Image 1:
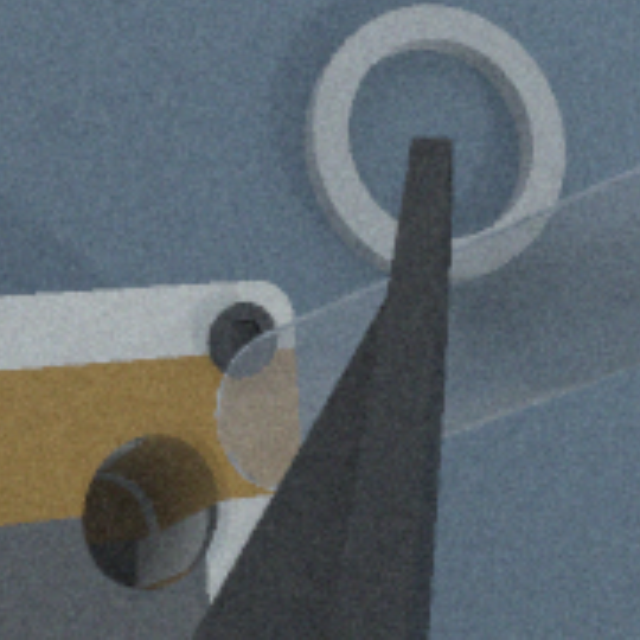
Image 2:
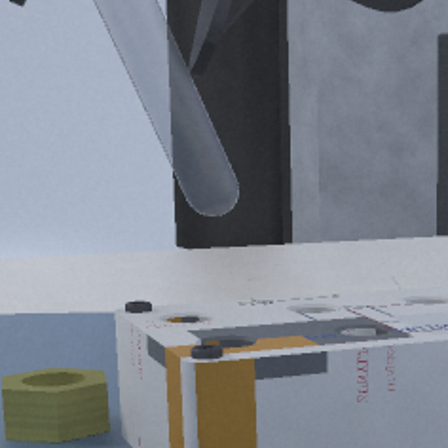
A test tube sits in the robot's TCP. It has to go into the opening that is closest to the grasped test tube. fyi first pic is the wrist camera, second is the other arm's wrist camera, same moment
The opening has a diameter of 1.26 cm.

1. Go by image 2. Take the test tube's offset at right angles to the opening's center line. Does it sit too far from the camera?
No.

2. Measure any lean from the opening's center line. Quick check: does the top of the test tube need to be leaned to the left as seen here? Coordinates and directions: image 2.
No.

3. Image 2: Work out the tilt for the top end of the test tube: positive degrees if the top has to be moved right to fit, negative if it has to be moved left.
+22°

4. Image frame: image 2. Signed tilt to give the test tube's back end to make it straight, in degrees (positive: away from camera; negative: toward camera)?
+11°

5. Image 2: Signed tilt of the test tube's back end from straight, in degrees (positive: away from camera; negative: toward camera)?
-11°
